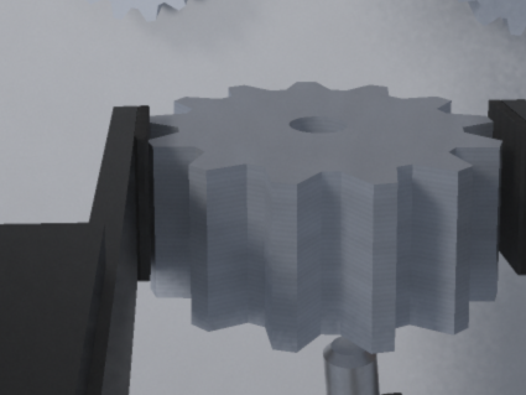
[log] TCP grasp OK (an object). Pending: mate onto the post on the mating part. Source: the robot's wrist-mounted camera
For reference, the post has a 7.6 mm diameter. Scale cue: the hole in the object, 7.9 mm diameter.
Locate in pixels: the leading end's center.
[317, 267]
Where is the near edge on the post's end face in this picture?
[350, 355]
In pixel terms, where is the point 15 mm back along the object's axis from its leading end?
[318, 163]
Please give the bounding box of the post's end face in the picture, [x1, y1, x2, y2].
[330, 335, 367, 355]
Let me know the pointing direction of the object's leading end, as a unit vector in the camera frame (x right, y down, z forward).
[0.02, 0.99, 0.15]
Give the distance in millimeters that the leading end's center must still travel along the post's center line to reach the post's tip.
12.4 mm
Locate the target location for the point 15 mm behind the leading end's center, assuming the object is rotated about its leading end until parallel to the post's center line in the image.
[309, 165]
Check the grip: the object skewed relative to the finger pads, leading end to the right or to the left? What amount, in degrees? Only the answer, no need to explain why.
0°
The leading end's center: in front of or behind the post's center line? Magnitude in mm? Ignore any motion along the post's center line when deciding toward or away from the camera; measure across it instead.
0.6 mm in front
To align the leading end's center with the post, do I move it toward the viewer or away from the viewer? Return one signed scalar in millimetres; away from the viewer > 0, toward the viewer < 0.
0.6
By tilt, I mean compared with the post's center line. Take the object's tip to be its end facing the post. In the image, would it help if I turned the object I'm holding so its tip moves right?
Yes
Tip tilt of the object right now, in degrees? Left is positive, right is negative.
+4°
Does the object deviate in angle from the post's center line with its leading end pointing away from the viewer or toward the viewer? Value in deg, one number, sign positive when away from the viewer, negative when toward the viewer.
-3
